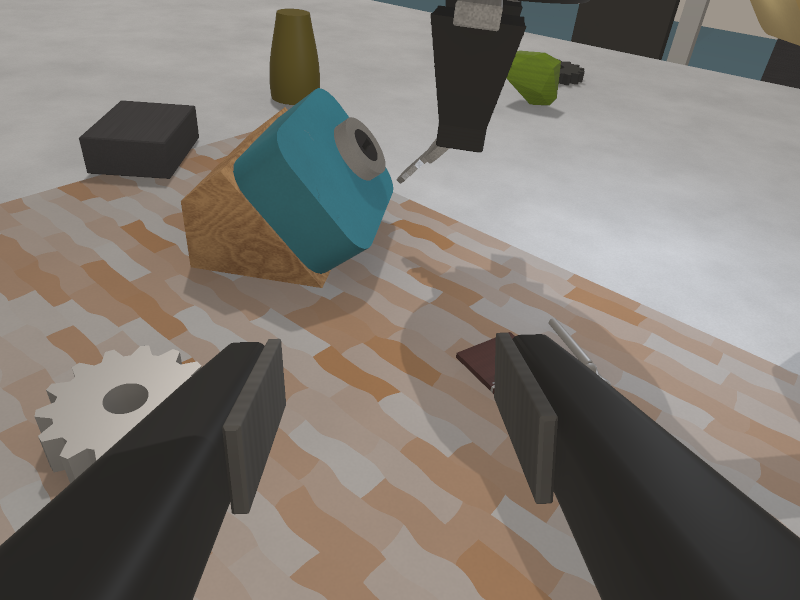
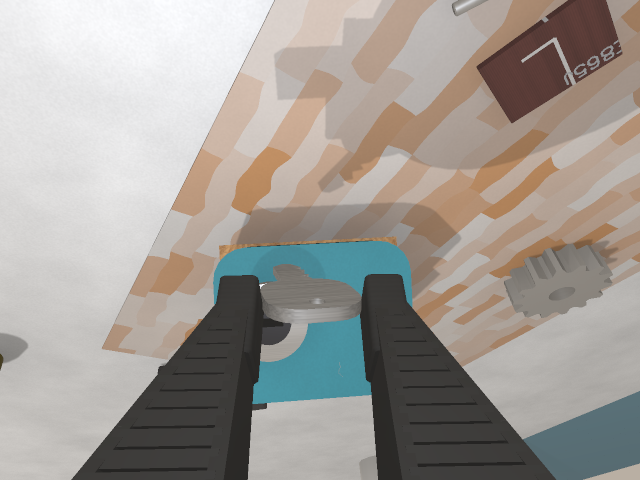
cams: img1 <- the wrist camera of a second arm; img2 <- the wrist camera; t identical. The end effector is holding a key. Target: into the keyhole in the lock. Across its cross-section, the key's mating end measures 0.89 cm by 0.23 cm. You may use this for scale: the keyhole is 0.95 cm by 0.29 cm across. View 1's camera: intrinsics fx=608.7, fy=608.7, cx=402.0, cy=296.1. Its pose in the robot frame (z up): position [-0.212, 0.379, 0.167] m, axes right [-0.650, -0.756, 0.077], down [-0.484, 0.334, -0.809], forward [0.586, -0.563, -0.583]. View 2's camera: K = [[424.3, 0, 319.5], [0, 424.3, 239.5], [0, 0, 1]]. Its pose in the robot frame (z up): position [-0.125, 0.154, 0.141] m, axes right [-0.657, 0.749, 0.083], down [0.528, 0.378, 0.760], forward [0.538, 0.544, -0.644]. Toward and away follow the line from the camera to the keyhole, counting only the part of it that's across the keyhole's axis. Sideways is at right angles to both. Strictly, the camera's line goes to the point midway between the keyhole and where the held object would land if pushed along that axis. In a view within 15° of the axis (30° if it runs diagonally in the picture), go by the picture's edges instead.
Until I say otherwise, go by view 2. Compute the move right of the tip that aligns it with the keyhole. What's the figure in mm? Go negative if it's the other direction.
-5.5
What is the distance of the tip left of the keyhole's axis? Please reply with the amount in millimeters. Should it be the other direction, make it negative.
-5.5
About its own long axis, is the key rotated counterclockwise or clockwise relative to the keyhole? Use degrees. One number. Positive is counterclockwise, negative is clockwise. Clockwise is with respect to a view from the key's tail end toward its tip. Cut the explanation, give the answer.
-2.6
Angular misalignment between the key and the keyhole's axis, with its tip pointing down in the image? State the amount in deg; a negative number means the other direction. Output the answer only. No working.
-10.6
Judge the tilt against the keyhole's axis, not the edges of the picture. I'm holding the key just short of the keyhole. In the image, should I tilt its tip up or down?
Down
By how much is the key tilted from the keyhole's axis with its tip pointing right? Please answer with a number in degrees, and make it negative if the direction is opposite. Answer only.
-11.7
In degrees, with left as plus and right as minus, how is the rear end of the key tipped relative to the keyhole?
-11.7°
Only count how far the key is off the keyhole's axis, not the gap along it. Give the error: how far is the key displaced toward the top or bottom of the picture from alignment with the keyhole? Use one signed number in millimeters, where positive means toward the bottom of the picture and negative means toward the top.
-18.5 mm
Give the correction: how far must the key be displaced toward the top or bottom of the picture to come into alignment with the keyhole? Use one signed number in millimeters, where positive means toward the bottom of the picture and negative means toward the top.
+18.5 mm
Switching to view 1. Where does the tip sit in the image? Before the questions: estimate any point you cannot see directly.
[399, 180]
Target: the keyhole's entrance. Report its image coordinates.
[366, 145]
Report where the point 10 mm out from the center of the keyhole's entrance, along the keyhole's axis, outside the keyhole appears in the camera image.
[385, 132]
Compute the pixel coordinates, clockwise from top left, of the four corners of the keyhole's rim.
[366, 138], [370, 143], [366, 152], [361, 146]
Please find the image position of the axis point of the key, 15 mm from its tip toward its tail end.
[422, 159]
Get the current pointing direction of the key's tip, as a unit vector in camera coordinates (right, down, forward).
[-0.63, 0.42, 0.66]
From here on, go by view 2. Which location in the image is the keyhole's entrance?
[268, 322]
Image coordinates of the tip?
[285, 267]
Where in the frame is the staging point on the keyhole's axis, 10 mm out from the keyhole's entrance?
[267, 329]
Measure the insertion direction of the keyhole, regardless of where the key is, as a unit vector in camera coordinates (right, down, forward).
[-0.07, 0.00, 1.00]
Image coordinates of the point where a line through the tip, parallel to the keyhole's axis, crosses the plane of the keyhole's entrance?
[285, 266]
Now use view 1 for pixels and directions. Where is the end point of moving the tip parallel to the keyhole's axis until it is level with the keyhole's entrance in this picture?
[389, 186]
